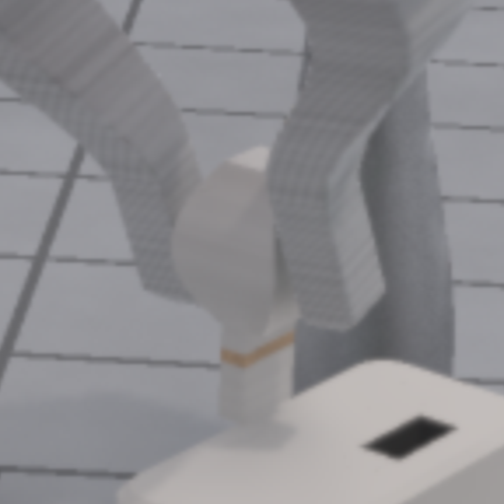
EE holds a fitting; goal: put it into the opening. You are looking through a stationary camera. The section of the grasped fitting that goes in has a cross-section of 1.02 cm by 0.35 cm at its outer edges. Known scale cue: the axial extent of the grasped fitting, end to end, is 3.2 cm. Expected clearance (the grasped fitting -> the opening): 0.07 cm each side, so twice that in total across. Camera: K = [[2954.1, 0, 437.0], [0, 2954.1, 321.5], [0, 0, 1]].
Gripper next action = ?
Roll the fitting 2 deg clockwise, as seen from its top. Move the fitting 18.8 mm right and 2.4 mm toward the camera. Then guide it straight in.
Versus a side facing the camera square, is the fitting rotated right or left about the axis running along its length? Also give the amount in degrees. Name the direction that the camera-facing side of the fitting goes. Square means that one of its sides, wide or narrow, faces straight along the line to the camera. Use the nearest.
left, 35 deg
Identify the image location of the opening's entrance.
(409, 437)
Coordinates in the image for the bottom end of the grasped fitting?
(255, 408)
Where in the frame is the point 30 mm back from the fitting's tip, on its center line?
(264, 174)
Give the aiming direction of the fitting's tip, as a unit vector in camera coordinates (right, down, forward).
[-0.06, 0.92, 0.38]
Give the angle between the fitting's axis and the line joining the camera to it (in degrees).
66 deg
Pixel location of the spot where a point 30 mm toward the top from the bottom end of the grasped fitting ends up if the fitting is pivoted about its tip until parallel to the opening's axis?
(264, 174)
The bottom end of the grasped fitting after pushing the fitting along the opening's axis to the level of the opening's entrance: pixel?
(254, 421)
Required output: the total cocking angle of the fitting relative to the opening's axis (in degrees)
0 deg
